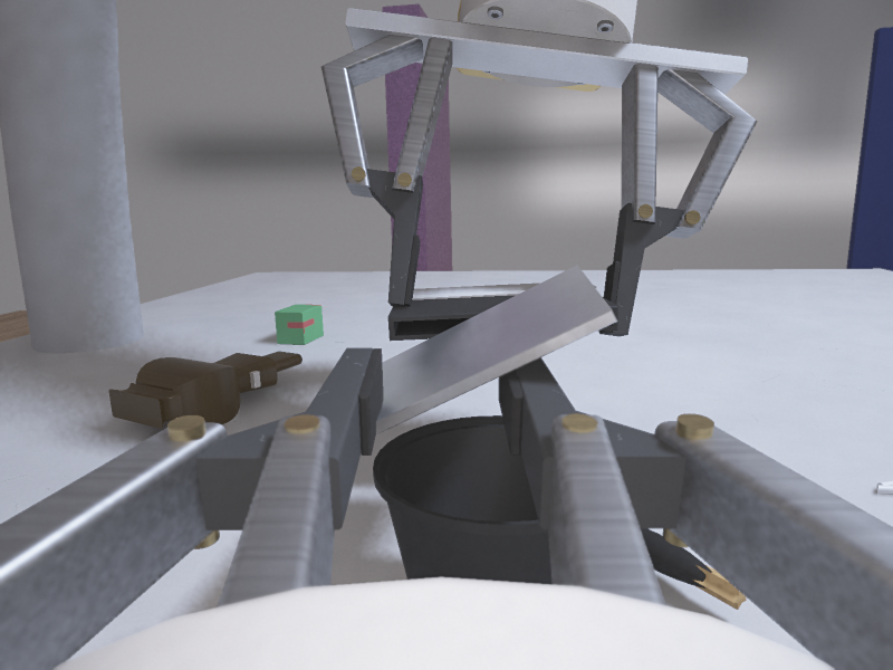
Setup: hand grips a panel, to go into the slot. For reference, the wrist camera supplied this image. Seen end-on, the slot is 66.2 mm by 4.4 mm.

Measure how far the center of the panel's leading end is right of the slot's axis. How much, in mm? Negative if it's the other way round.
-8
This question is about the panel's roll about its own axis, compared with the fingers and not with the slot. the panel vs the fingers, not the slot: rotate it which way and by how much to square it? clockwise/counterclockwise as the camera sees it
clockwise, 28°
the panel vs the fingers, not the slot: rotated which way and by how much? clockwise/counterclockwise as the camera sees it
counterclockwise, 28°
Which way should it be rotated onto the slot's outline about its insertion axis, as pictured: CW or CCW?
CW
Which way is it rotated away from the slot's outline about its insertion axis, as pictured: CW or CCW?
CCW
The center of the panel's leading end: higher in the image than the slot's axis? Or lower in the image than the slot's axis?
Higher
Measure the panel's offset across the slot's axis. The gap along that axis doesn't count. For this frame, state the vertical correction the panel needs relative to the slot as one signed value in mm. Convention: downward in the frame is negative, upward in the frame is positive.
-3 mm
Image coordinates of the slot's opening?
(503, 323)
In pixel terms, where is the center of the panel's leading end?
(477, 318)
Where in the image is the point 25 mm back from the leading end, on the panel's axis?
(469, 336)
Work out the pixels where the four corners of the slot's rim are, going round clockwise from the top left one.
(393, 321), (613, 311), (613, 325), (394, 335)
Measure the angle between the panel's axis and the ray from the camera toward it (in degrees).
11
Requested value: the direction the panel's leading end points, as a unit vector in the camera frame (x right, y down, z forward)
[0.14, -0.20, 0.97]
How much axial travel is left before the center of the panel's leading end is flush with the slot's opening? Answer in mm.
Can't tell exactly when looking along the axis: roughly 0 to 15 mm. A look from the side would help.
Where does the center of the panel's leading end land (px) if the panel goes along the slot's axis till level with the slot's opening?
(476, 315)
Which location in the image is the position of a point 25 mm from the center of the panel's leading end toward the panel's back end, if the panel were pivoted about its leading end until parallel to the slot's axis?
(483, 336)
